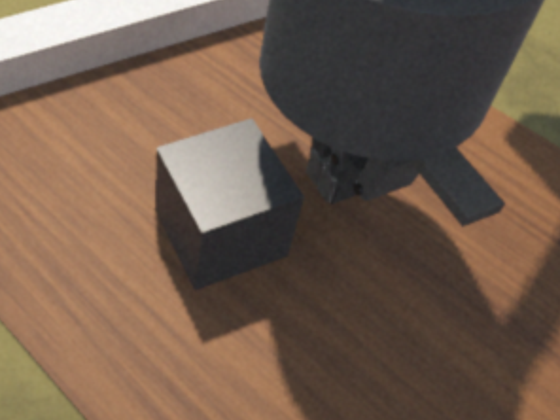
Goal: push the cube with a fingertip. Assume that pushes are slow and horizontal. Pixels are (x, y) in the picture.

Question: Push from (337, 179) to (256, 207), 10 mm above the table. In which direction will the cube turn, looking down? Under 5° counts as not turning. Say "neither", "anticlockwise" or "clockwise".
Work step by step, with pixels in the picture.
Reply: In the picture, it goes mostly left.
The center of mass is at (223, 203). Projected to the push's height, it's at (221, 219).
The push's line passes through the center of mass.
Pushing left, through the center of mass, slides it with almost no turn.
Answer: neither
